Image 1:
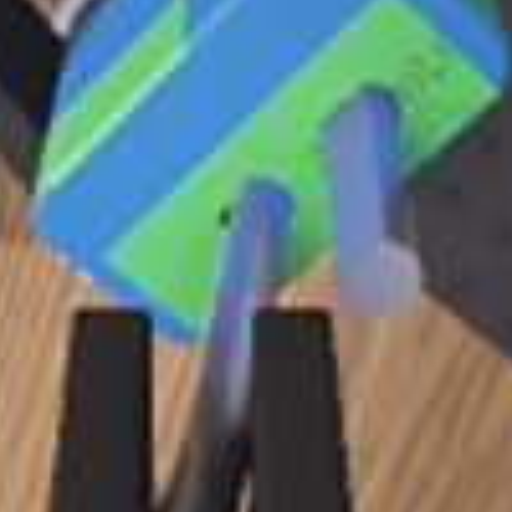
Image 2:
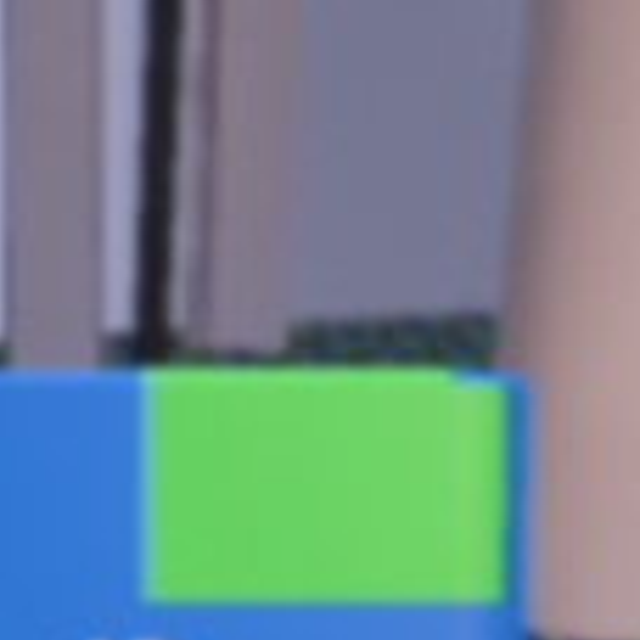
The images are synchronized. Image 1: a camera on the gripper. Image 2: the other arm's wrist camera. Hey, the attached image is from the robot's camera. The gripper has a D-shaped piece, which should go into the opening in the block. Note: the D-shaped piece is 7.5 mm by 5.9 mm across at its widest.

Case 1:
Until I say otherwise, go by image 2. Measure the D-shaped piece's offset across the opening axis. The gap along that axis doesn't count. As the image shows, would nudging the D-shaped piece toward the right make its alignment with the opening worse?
No

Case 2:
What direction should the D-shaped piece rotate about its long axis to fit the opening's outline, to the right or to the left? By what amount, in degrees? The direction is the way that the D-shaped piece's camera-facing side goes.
left, 26°

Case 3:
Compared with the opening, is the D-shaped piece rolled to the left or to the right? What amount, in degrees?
right, 26°

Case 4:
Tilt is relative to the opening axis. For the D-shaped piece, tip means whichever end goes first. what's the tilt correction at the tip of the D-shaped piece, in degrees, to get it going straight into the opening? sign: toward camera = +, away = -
+6°

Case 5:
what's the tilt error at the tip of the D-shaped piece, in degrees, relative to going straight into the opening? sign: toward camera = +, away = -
-6°
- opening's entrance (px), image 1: (257, 212)
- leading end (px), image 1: (255, 209)
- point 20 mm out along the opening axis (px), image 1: (257, 313)
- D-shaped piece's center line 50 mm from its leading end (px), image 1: (195, 485)
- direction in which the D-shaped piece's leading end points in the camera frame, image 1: [0.09, -0.50, 0.86]
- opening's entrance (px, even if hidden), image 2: (250, 389)
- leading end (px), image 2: (234, 348)
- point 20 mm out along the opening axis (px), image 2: (251, 116)
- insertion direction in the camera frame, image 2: [0.00, 1.00, 0.09]
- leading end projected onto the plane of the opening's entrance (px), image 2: (234, 388)
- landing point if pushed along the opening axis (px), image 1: (255, 195)

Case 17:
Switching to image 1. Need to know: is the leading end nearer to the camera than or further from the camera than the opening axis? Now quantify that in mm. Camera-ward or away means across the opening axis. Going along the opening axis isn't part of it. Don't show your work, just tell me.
nearer, 1.9 mm

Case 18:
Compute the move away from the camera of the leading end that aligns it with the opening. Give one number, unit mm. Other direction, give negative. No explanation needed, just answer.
1.9

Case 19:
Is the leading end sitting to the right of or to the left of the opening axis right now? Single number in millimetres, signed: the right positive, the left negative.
-0.1
